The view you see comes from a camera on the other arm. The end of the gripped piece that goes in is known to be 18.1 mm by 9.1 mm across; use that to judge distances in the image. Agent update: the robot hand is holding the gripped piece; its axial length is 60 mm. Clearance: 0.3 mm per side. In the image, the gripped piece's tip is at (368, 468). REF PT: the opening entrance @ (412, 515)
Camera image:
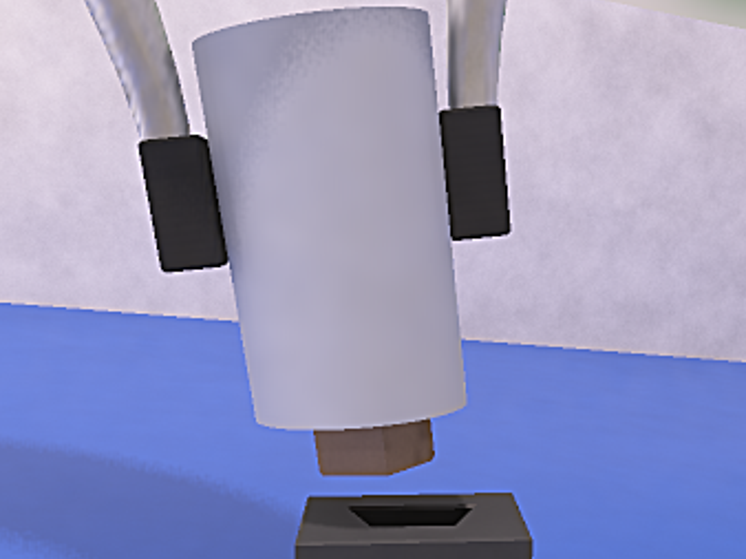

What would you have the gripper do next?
Swing the gripped piece's rear end 6° right, pivoting on its tip. Twist it 27° counterclockwise, as seen from its rear end. Shift the gripped piece 6.5 mm right. Then slide it straight in.
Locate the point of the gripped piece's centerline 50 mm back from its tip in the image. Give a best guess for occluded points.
(319, 111)
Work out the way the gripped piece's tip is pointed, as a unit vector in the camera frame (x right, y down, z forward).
[0.10, 0.95, 0.29]
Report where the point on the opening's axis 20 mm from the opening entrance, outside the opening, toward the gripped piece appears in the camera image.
(410, 384)
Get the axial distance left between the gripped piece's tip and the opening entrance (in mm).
7.5 mm
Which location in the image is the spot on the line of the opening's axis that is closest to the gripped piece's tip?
(411, 467)
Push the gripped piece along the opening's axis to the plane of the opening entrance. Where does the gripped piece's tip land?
(369, 516)
